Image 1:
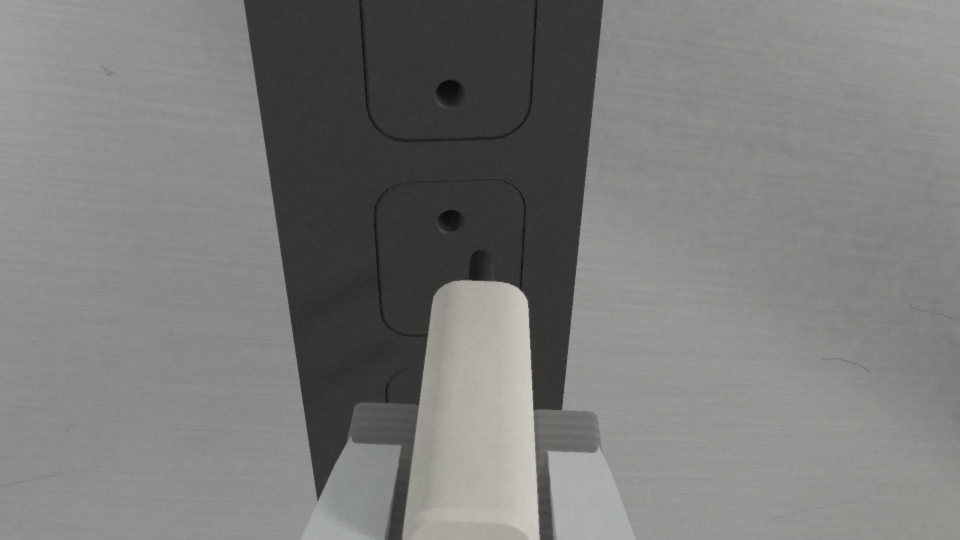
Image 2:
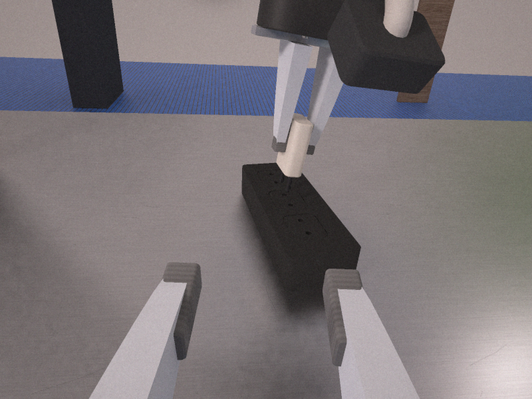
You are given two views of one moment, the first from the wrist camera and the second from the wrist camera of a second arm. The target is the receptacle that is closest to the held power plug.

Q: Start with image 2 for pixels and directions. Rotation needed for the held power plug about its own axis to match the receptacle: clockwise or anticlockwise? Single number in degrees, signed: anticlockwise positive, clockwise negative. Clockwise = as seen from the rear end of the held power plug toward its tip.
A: 1
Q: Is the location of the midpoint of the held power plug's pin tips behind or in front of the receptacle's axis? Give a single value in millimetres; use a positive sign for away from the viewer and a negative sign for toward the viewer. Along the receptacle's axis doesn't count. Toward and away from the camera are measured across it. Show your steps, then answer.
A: Image 2: tip at [284, 186], receptacle at [287, 199]
Image 1: tip at [480, 301], receptacle at [450, 262]
Let g be the gap along the axis, d the offset away from image 2's camera, and s the offset to the right in image 2
s ≈ -4.2 mm
In image 2 it looks 11.3 mm out along the axis: 0.87 g + 0.49 d = 11.3
In image 1 it looks 4.4 mm across the axis (right is positive): -0.46 d - 0.89 s = 4.4
Solving: g = 13.8 mm, d = -1.4 mm
So: -1.4
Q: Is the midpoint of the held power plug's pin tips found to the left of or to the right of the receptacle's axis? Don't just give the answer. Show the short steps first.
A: Tip at [284, 186], receptacle at [287, 199]
Gap along the axis ≈ 13.8 mm
Pushed straight in, it lands at [282, 199]
Its miss has a component of 4.6 px to the left
Scale that way ≈ 1.09 px/mm
Offset = 4.6 / 1.09 = 4.2 mm
So: Left
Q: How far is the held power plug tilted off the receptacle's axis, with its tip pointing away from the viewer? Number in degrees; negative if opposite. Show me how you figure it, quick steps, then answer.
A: If it were straight, the held power plug would be seen about 63° from end-on
It's seen about 66° from end-on
Its rear end leans 66 - 63 = 3° away from the viewer, so its tip points toward the viewer
So: -3
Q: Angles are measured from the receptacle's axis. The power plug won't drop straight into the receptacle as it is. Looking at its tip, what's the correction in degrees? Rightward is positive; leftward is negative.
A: +7°
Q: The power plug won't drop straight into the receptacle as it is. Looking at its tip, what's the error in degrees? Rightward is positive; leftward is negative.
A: -7°
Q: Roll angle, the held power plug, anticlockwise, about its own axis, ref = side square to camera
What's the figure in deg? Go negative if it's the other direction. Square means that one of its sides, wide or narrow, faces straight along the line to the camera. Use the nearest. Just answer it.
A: 22
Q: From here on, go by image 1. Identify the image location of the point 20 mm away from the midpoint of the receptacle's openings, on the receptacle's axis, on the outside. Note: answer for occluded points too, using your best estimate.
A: [459, 322]
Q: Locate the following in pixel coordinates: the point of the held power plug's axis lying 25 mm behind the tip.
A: [476, 392]
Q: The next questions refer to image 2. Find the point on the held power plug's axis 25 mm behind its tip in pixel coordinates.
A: [290, 160]
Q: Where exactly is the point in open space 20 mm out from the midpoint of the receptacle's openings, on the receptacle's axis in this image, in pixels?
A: [289, 179]
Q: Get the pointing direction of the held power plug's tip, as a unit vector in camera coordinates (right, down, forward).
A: [-0.18, 0.88, 0.45]
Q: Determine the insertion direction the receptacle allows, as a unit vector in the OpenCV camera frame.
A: [-0.05, 0.87, 0.49]
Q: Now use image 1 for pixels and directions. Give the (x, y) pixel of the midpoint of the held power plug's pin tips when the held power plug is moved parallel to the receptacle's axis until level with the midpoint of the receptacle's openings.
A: [472, 261]
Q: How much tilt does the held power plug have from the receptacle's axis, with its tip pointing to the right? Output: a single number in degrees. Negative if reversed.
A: 8
